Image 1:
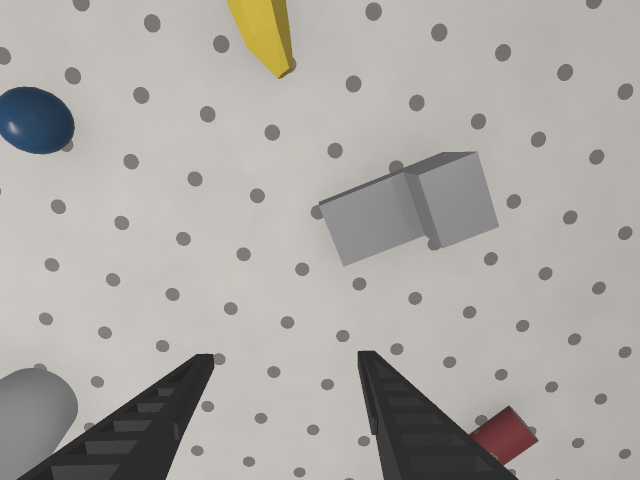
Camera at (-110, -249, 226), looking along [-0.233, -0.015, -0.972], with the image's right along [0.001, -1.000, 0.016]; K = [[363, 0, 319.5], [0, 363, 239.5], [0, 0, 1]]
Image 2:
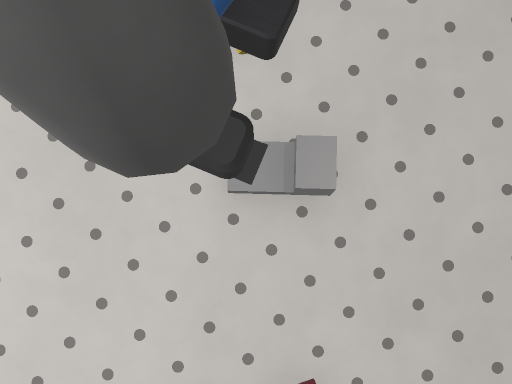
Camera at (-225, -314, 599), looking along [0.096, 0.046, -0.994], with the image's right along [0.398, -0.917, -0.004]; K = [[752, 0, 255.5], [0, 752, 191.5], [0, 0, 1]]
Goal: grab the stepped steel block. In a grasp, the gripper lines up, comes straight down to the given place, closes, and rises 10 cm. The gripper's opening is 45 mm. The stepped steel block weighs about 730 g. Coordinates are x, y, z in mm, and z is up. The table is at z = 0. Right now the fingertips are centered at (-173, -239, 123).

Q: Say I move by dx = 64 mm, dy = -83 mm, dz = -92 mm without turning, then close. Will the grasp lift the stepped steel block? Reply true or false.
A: false

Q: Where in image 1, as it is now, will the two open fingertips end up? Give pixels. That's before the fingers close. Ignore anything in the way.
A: (412, 152) and (498, 151)

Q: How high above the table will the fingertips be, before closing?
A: 31 mm

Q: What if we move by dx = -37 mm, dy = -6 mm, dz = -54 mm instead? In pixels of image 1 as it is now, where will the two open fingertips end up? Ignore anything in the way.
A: (261, 365) and (354, 363)

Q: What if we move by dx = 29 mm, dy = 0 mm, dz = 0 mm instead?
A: (207, 272) and (359, 269)

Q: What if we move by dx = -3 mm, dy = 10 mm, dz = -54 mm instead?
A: (224, 301) and (322, 299)

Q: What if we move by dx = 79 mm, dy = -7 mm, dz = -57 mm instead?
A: (254, 114) and (362, 113)
